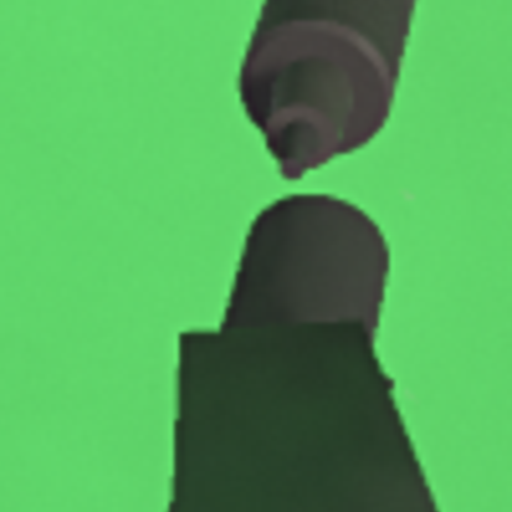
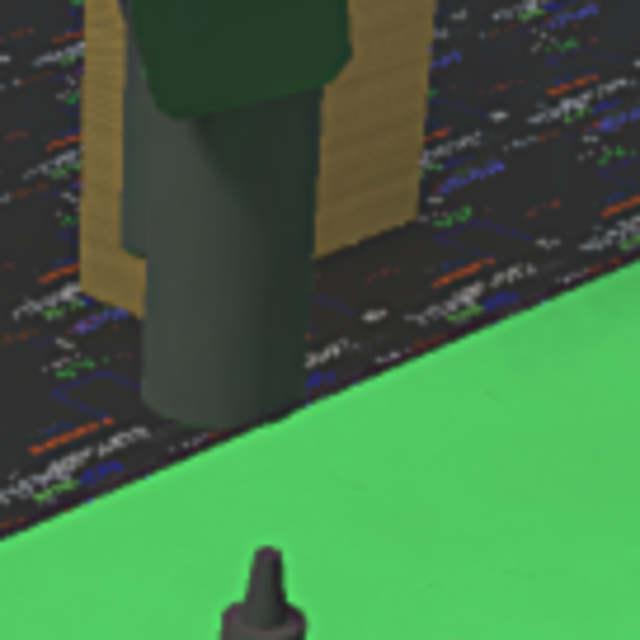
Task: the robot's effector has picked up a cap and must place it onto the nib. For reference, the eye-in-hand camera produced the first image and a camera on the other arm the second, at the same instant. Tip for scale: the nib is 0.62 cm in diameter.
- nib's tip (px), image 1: (291, 169)
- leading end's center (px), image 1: (317, 252)
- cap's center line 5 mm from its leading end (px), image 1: (307, 293)
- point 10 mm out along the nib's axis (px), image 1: (271, 240)
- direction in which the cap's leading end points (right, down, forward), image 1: [0.20, -0.45, 0.87]
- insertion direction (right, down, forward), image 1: [0.20, -0.41, 0.89]
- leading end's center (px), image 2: (223, 399)
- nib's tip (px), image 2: (268, 553)
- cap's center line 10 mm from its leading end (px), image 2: (229, 247)
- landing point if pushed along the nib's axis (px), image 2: (215, 552)
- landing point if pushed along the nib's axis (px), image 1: (337, 175)
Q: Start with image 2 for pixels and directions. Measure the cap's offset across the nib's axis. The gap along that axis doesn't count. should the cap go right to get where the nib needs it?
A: yes
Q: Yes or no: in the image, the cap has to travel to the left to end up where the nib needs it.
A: No
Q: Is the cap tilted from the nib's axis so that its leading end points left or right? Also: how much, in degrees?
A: 0.4° right
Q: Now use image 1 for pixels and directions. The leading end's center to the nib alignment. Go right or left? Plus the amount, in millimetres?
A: 3 mm left
